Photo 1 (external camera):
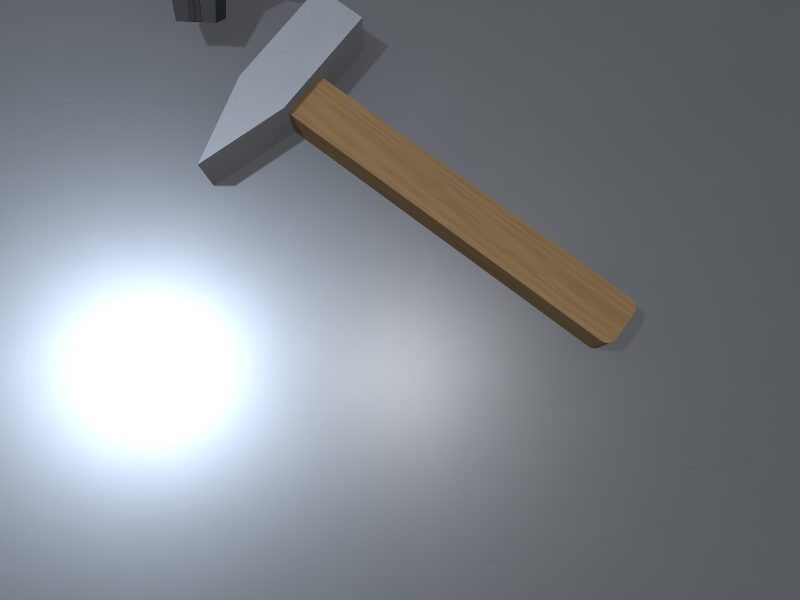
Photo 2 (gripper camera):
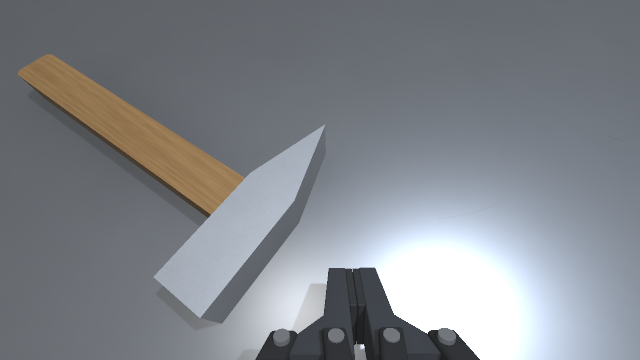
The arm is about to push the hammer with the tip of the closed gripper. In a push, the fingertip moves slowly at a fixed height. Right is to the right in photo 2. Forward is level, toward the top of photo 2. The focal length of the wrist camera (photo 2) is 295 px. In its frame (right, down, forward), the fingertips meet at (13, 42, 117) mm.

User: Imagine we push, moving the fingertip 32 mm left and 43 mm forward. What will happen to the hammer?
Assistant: It slides, and turns counterclockwise by about 15° (seen from above).

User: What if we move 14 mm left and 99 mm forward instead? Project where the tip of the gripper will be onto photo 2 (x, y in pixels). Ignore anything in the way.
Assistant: (318, 103)

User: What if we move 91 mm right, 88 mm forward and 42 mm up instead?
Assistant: (567, 46)
